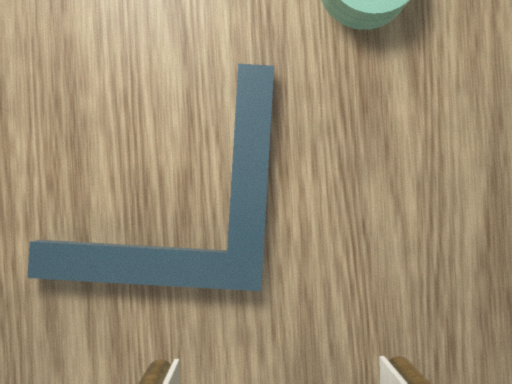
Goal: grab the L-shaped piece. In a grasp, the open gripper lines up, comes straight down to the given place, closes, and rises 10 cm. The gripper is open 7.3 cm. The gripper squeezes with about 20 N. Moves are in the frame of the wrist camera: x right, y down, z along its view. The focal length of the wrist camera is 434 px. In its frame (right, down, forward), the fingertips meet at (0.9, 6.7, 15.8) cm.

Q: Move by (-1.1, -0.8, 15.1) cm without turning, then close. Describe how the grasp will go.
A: A finger hits the L-shaped piece on the way in.

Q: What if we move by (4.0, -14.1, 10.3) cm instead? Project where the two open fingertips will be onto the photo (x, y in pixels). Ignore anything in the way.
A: (275, 68) and (396, 67)
